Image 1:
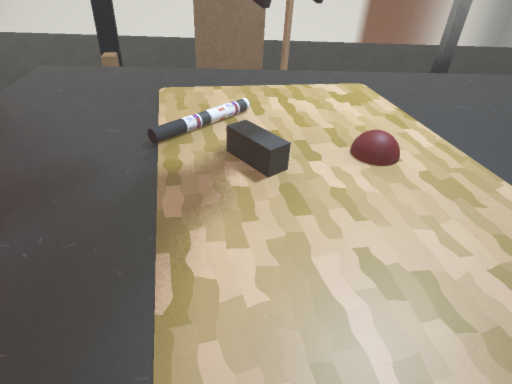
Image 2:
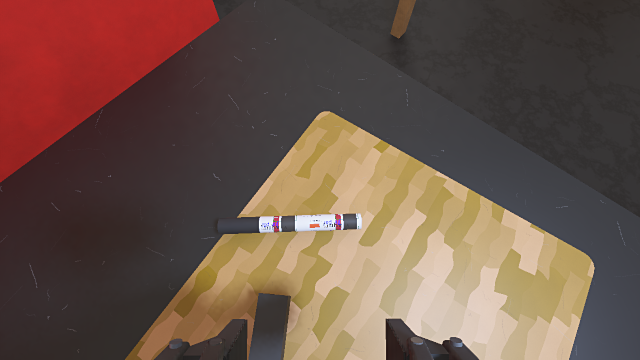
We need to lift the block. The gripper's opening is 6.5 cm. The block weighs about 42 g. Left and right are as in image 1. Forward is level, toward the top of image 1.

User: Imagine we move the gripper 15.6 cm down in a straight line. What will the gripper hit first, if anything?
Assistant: The block
